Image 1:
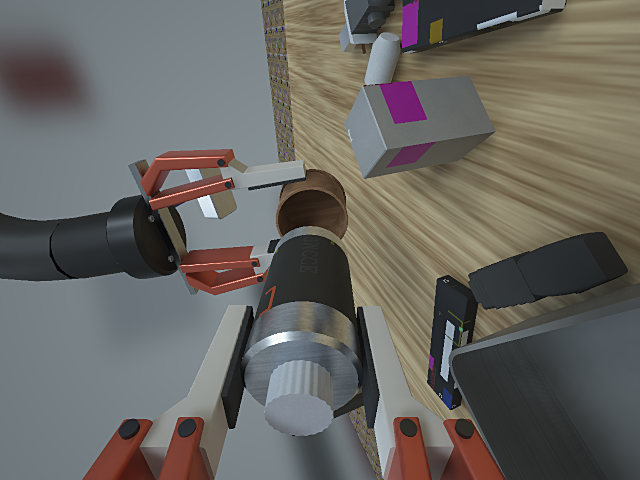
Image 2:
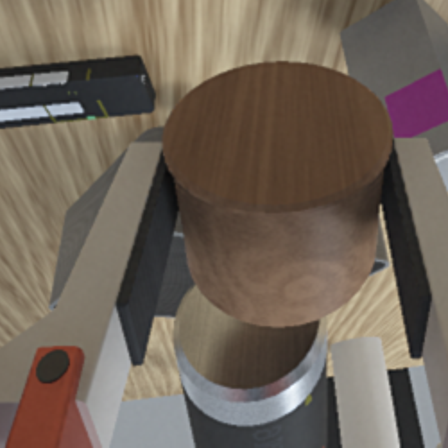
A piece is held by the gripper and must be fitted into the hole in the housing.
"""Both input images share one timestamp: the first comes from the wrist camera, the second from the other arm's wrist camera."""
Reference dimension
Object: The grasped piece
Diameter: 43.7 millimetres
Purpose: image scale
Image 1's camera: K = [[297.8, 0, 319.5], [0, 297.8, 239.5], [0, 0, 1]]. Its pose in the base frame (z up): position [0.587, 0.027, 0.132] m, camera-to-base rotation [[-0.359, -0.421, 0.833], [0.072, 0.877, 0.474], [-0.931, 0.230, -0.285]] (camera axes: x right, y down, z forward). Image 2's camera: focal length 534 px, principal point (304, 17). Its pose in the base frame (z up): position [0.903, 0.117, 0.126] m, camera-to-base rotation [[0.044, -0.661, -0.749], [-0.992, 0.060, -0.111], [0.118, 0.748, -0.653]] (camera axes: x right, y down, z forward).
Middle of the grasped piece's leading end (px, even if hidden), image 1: (311, 257)
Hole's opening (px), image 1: (311, 222)
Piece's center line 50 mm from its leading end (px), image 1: (306, 315)
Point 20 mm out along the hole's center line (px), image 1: (311, 235)
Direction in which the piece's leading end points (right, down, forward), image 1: [0.01, -0.46, 0.89]
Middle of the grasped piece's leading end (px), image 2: (250, 314)
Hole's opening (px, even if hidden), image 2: (282, 236)
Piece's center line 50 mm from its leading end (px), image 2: (260, 411)
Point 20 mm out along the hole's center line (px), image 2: (283, 286)
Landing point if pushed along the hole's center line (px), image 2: (244, 242)
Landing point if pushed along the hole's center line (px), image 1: (312, 234)
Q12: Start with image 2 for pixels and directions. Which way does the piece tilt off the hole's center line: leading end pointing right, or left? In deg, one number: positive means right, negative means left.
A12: -1
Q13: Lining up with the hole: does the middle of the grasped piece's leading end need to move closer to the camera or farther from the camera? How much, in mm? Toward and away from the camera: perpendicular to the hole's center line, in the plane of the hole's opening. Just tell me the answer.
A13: Farther, 1 mm
